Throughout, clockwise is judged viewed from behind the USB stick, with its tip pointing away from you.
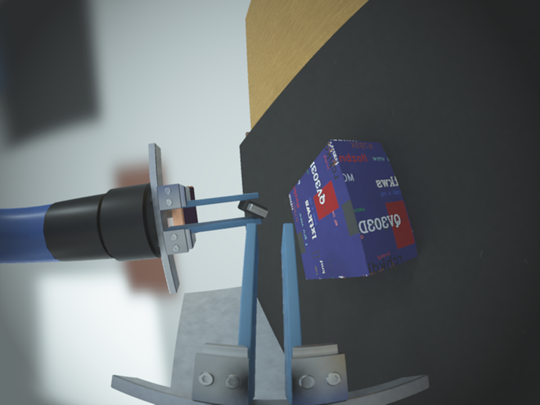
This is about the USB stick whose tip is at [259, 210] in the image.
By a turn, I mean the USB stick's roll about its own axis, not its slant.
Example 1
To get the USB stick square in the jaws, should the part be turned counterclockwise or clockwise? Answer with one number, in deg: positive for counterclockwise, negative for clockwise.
-31
